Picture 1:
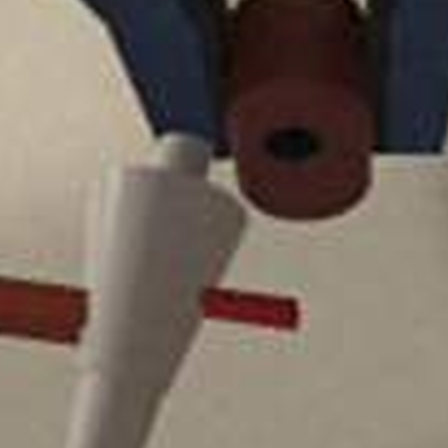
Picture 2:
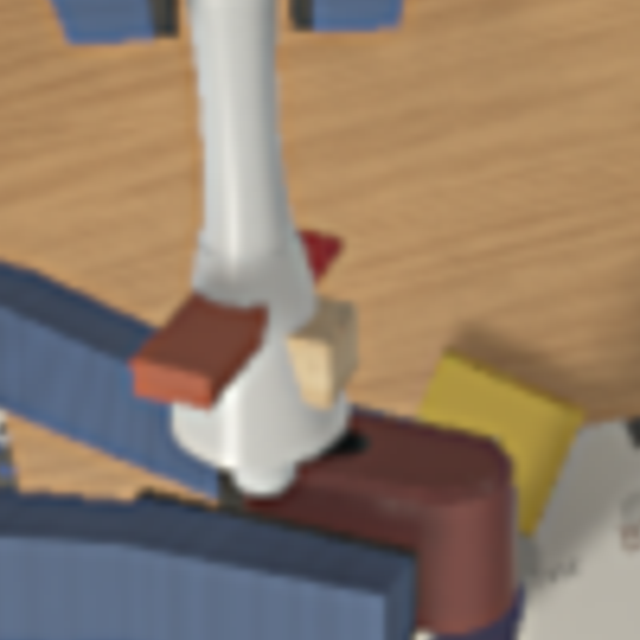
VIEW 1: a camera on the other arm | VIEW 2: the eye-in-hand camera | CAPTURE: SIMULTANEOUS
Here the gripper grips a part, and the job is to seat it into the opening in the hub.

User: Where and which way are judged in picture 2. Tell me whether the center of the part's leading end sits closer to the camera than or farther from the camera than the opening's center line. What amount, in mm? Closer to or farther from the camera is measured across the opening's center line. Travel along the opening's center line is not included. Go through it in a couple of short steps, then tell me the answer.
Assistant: Picture 2: tip at [264, 473], opening at [338, 443]
Picture 1: tip at [187, 146], opening at [293, 144]
Let g be the gap along the axis, d the offset away from picture 2's camera, and s the offset to the right in picture 2
s ≈ -7.9 mm
In picture 2 it looks -2.6 mm out along the axis: 0.9 g + 0.45 d + 0.01 s = -2.6
In picture 1 it looks -12.0 mm across the axis (right is positive): 0.88 d + 0.48 s = -12.0
Solving: g = 1.9 mm, d = -9.3 mm
Answer: closer, 9.3 mm
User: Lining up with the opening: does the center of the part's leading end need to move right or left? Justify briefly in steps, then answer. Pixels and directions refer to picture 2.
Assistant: Tip at [264, 473], opening at [338, 443]
Gap along the axis ≈ 1.8 mm
Pushed straight in, it lands at [265, 489]
Its miss has a component of 74.7 px left
Scale that way ≈ 9.5 px/mm
Offset = 74.7 / 9.5 = 7.9 mm
Answer: right
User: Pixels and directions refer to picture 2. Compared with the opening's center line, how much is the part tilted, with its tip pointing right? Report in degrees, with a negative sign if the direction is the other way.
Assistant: 1
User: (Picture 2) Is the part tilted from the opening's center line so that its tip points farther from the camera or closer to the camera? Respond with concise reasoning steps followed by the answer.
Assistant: If it were straight, the part would be seen about 63° from end-on
It's seen about 51° from end-on
Its back end leans 63 - 51 = 12° closer to the camera, so its tip points farther from the camera
Answer: farther
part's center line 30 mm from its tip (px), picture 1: [119, 397]
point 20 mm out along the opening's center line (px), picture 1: [293, 296]
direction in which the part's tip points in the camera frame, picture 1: [0.14, -0.87, 0.47]
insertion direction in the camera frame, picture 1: [-0.05, -0.84, 0.53]
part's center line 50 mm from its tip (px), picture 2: [234, 28]
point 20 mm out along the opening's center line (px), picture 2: [333, 270]
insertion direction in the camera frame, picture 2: [0.02, 0.97, 0.24]
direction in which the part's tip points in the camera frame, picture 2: [0.02, 0.90, 0.43]
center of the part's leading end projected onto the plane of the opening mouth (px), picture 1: [187, 133]
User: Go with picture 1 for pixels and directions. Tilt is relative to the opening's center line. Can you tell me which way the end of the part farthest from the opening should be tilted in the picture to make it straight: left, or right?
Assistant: Right
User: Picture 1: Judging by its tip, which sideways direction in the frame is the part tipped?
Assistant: Right
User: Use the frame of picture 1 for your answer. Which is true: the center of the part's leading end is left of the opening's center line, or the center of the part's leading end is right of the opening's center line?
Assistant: left
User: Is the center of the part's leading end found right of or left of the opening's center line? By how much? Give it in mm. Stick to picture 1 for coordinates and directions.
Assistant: left, 12.1 mm
